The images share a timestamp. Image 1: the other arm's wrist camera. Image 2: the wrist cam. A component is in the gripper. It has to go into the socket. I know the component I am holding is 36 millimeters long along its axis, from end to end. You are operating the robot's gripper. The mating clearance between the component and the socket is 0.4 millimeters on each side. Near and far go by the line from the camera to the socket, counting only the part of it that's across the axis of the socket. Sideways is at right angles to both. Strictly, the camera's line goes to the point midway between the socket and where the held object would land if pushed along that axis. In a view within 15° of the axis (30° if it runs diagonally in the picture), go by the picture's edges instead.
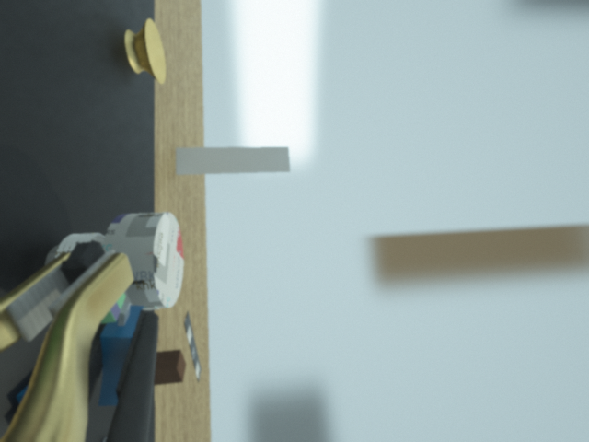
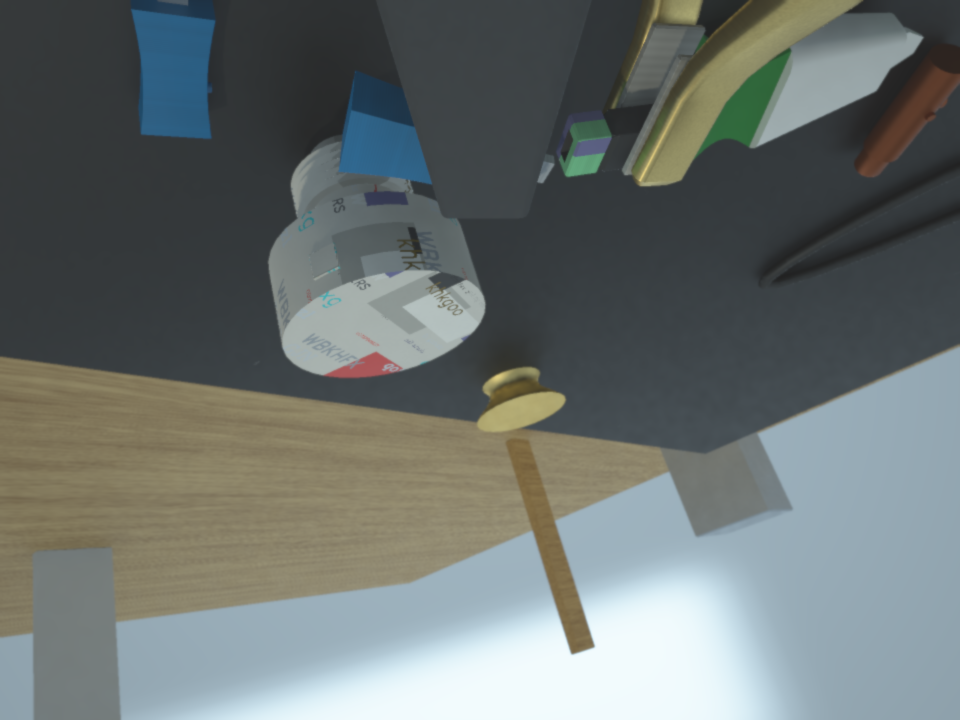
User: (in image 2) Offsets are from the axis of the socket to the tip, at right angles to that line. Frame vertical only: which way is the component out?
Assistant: Toward the bottom

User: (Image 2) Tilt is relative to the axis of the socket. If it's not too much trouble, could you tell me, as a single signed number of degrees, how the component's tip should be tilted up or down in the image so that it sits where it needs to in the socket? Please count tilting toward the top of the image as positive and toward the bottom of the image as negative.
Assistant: +19°

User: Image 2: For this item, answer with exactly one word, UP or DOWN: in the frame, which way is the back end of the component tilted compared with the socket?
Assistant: UP

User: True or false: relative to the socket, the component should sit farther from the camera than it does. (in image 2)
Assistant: False

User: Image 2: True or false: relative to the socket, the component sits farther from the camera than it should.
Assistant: True

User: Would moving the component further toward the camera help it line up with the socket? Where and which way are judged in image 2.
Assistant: Yes
